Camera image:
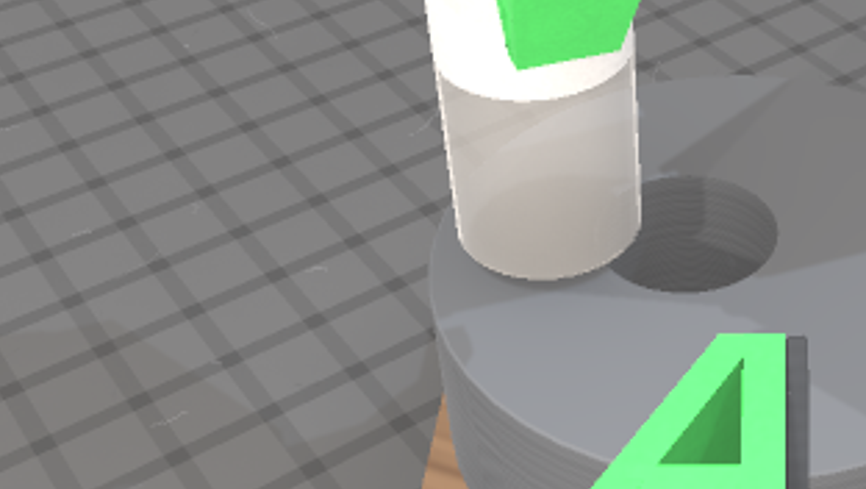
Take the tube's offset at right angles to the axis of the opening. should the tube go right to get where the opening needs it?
yes

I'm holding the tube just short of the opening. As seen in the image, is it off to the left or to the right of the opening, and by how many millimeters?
To the left, 21 mm
